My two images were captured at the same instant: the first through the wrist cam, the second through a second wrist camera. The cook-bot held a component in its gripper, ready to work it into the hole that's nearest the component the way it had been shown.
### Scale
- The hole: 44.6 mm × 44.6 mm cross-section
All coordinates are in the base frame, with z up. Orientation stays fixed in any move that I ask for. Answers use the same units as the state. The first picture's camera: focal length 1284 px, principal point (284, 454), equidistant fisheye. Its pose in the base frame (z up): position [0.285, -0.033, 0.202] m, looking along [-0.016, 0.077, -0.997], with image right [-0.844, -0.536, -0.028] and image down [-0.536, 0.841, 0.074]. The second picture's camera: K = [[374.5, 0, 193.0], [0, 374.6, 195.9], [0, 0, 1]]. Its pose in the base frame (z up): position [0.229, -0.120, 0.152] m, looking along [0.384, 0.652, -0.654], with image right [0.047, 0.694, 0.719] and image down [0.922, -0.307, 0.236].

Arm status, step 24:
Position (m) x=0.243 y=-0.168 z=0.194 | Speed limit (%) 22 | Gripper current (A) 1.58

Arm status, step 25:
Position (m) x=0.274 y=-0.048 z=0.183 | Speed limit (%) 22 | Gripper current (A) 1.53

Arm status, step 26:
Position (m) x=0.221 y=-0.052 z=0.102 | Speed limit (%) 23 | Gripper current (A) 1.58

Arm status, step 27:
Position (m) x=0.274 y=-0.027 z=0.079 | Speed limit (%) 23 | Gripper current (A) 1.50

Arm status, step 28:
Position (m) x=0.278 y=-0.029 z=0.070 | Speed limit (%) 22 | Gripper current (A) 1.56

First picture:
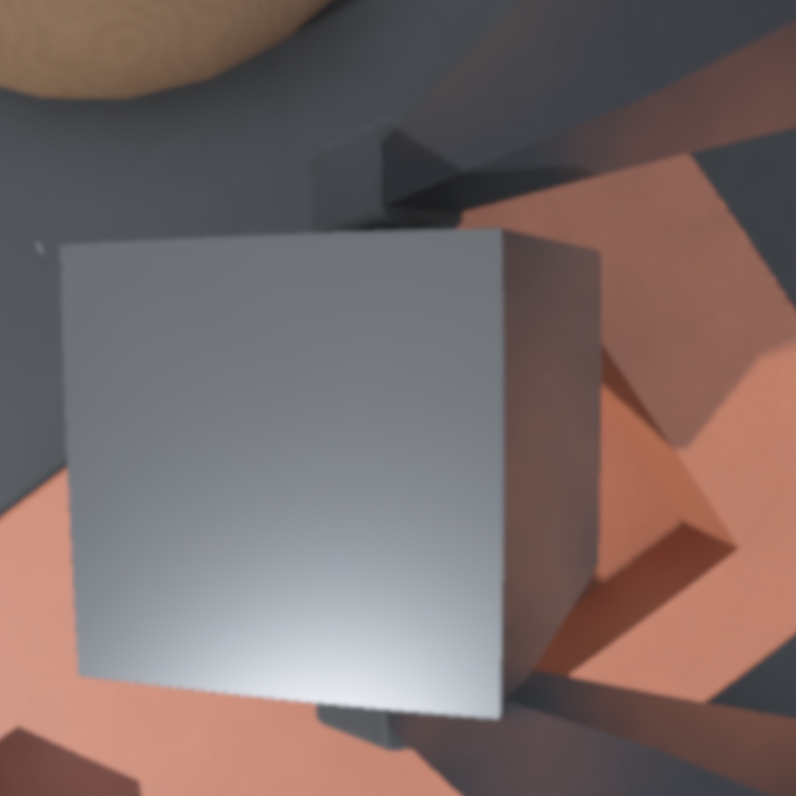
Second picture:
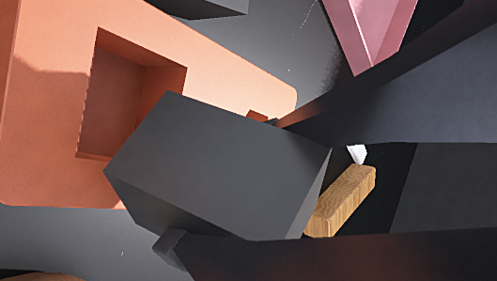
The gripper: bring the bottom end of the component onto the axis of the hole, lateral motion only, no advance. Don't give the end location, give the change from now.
x=-0.017 y=0.007 z=0.000

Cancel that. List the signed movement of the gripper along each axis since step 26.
x=0.057 y=0.023 z=-0.032
